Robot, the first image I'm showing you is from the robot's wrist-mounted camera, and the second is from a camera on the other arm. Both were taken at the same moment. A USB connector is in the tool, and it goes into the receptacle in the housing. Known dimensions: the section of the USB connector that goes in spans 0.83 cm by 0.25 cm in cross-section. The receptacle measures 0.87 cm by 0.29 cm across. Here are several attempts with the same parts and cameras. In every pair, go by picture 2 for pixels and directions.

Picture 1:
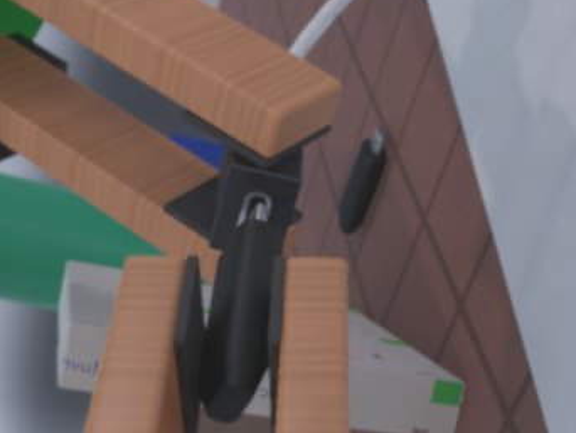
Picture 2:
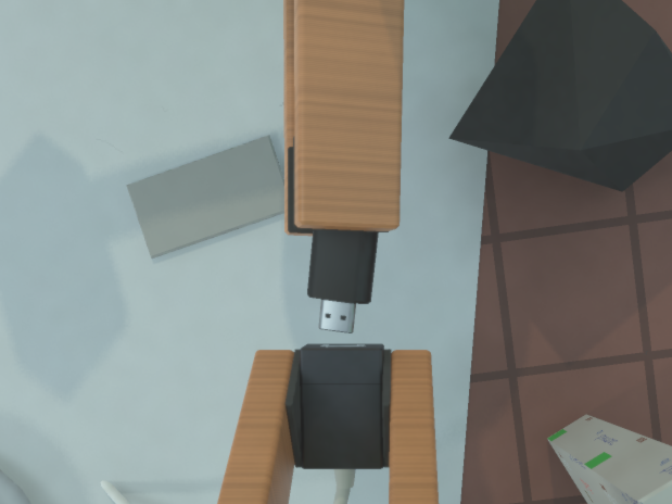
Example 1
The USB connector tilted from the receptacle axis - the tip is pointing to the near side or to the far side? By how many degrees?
1° to the far side

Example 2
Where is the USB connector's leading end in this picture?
(335, 331)

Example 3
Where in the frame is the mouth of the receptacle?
(343, 345)

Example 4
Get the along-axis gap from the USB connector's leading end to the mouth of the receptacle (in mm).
3.4

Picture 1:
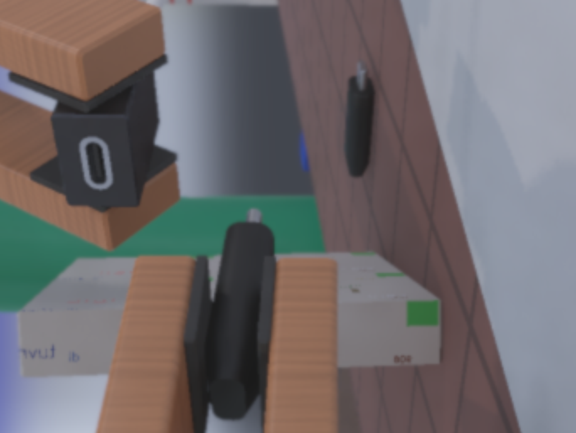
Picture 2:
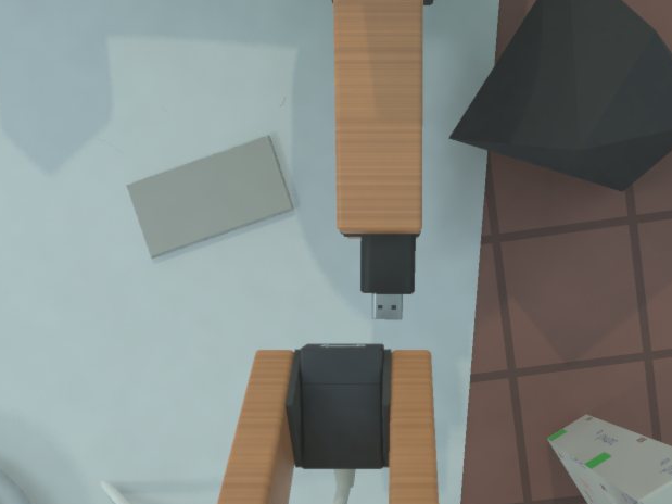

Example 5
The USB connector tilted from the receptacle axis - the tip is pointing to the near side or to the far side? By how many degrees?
2° to the far side

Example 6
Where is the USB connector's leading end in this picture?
(386, 319)

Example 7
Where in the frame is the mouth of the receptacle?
(343, 345)

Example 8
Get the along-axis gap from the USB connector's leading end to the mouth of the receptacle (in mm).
4.7

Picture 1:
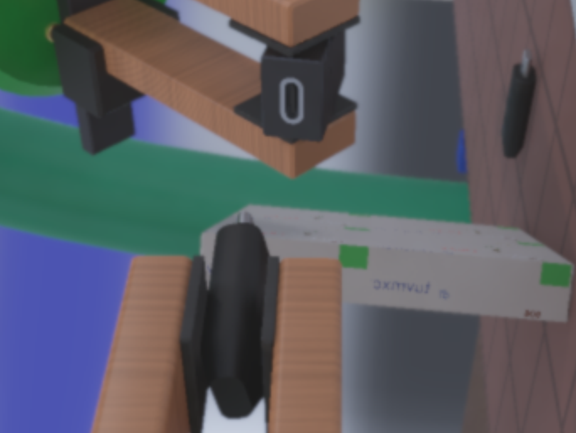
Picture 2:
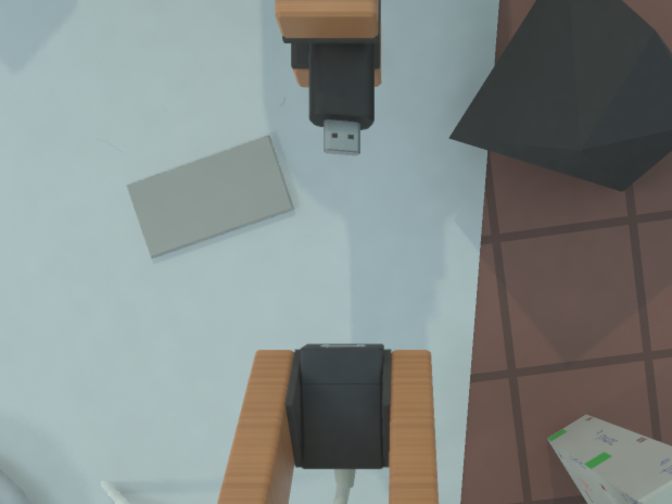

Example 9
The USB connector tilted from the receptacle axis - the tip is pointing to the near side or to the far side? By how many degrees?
10° to the near side

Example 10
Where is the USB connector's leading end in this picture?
(341, 153)

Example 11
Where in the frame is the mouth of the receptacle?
(343, 345)

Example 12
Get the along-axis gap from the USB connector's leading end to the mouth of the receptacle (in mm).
43.0

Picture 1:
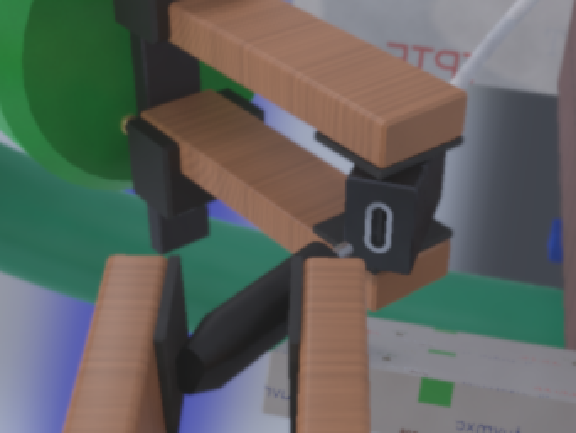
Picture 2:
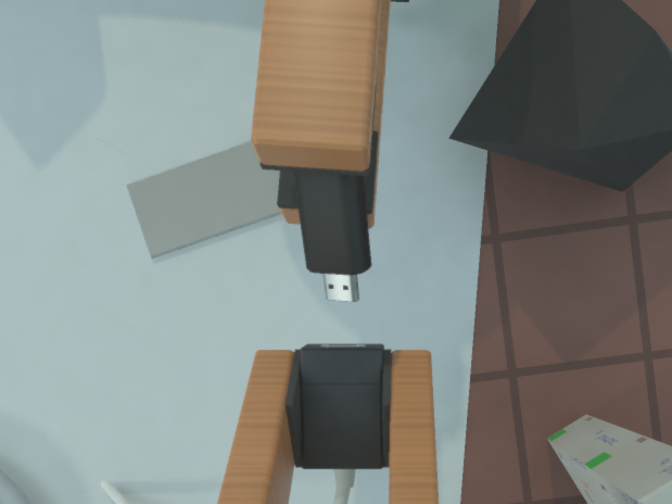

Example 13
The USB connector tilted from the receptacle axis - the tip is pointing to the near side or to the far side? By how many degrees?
17° to the far side

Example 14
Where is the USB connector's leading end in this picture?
(342, 299)

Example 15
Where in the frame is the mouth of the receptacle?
(343, 345)

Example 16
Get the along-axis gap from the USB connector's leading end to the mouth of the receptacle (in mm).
10.7

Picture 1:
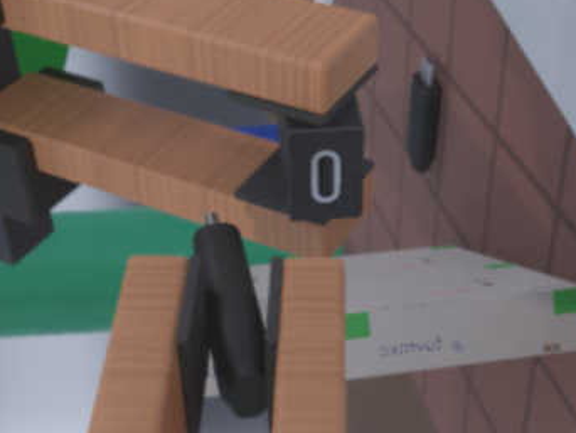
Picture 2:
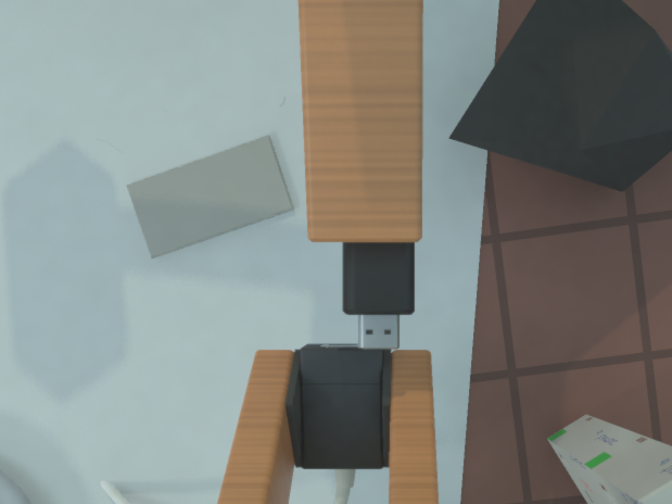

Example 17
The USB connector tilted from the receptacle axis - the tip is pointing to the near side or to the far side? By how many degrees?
6° to the near side

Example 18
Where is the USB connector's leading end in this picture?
(378, 348)

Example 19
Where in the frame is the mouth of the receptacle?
(343, 345)

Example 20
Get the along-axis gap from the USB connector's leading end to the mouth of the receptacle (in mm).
1.2

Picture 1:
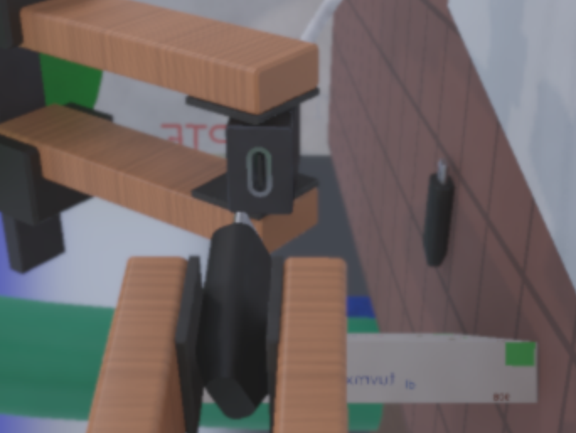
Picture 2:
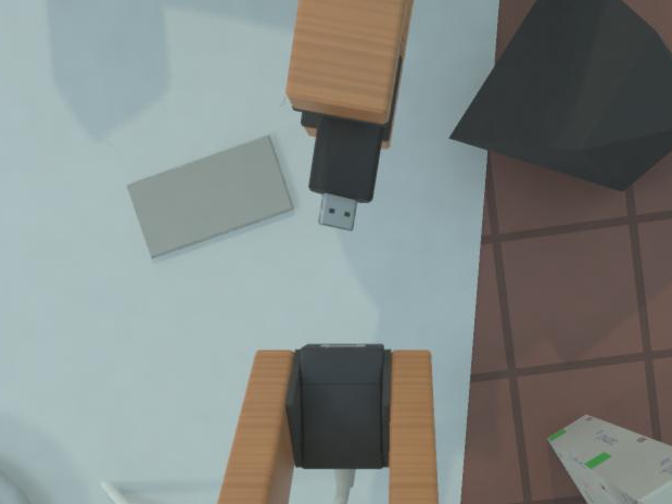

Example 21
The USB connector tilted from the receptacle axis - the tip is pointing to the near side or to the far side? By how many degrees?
1° to the near side

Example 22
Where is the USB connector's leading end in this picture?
(335, 227)

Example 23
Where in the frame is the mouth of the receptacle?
(343, 345)

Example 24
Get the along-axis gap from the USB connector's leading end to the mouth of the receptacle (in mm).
26.6
